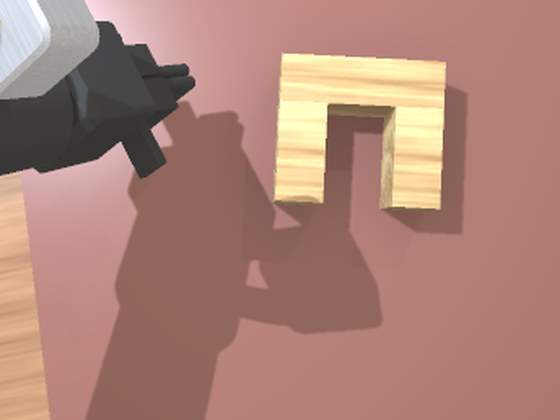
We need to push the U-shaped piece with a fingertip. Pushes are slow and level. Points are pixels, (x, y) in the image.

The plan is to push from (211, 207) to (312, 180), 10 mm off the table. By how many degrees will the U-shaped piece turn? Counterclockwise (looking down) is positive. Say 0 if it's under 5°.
17
